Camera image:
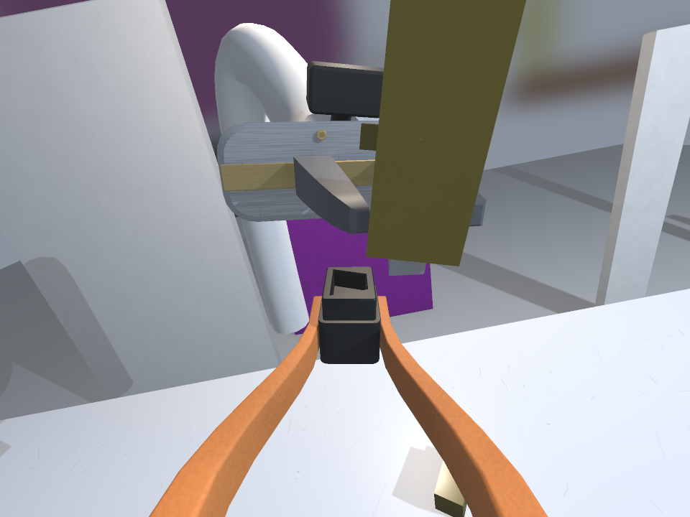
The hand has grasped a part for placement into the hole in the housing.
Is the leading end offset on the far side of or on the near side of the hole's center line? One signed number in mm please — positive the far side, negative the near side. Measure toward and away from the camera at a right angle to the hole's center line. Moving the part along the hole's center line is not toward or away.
-12.1
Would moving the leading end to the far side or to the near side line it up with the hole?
Far side
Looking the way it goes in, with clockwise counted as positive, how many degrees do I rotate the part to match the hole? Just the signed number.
-5
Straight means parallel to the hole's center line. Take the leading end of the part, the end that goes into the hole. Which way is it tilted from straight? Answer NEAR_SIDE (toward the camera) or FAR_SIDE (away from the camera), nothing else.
FAR_SIDE
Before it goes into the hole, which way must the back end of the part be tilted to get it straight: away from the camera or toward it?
The back end must be tilted 2° away from the camera.
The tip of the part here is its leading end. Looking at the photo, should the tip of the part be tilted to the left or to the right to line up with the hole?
To the right.
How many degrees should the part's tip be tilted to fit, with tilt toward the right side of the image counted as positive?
5°
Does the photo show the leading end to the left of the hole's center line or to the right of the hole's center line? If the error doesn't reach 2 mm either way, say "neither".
Right
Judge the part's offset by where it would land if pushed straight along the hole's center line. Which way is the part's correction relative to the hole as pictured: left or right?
Left
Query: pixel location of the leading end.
(404, 264)
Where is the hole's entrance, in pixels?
(349, 281)
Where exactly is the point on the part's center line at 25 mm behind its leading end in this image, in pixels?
(419, 177)
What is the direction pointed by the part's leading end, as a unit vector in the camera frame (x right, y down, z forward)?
[-0.06, 0.90, 0.43]
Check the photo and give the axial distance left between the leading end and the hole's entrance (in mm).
11.9
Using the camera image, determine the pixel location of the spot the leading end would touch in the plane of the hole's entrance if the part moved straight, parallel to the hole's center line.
(402, 300)
